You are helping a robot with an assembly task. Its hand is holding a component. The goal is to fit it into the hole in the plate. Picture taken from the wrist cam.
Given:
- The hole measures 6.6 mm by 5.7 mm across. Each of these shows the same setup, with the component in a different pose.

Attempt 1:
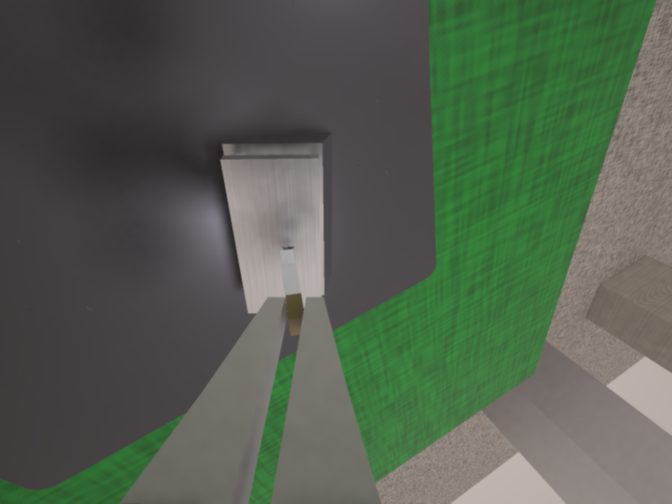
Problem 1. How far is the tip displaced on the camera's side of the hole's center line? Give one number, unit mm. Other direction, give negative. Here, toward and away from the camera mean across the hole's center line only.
2
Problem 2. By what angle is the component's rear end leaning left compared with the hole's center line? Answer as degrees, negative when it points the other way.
-9
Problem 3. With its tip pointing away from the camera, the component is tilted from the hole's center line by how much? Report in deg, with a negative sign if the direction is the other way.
-7
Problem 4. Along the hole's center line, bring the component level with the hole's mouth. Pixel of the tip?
[287, 247]
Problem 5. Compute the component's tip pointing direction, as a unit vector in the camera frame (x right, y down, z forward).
[-0.20, -0.64, 0.74]
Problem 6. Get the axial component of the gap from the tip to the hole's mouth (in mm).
5 mm

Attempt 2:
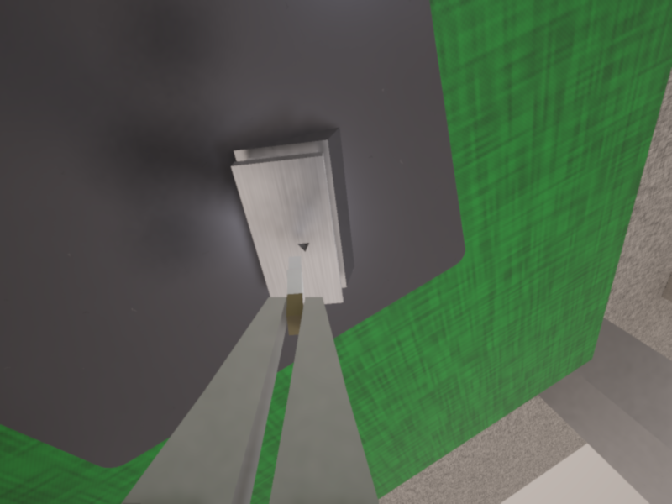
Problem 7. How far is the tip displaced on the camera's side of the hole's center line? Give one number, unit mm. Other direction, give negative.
-1
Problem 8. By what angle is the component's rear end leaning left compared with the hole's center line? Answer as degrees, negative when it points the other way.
-6
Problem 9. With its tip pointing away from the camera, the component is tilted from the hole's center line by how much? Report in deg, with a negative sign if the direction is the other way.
2
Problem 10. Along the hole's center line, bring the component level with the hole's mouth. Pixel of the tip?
[297, 247]
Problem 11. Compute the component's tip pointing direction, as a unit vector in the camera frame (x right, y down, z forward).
[-0.11, -0.55, 0.83]
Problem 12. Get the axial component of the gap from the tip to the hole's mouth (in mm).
11 mm

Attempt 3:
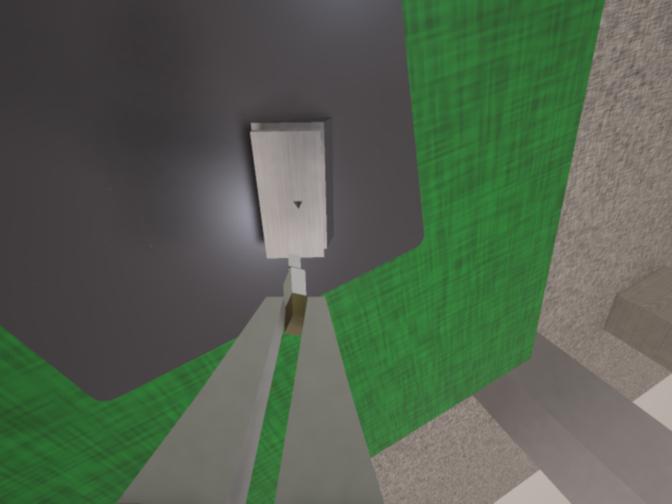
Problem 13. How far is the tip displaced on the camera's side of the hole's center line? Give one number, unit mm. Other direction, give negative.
0
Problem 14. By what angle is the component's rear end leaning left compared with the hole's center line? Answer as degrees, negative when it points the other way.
-7
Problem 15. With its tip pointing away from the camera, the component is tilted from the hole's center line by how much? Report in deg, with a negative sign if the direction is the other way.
-4
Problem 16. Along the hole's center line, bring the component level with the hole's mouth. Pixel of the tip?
[300, 204]
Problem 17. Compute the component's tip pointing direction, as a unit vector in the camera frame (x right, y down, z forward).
[-0.14, -0.58, 0.80]
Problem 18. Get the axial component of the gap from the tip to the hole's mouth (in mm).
66 mm

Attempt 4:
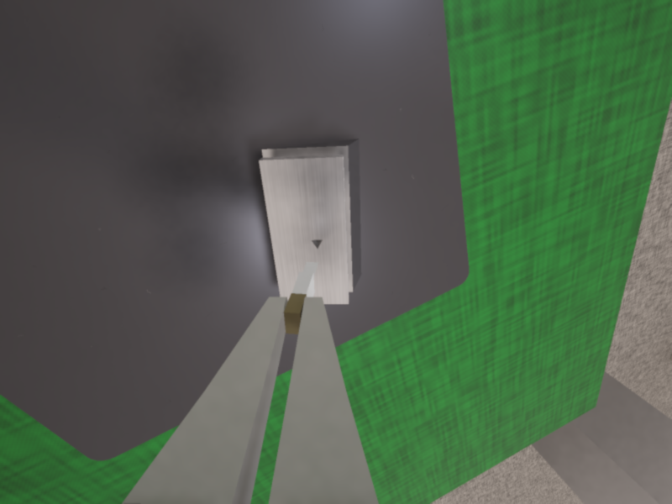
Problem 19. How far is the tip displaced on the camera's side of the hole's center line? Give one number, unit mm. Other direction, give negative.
-2
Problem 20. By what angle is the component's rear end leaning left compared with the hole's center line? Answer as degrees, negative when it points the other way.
3
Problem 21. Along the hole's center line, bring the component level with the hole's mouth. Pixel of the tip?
[317, 246]
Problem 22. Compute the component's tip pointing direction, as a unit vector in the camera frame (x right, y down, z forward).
[0.11, -0.47, 0.88]
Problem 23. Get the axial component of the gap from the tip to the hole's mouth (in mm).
21 mm
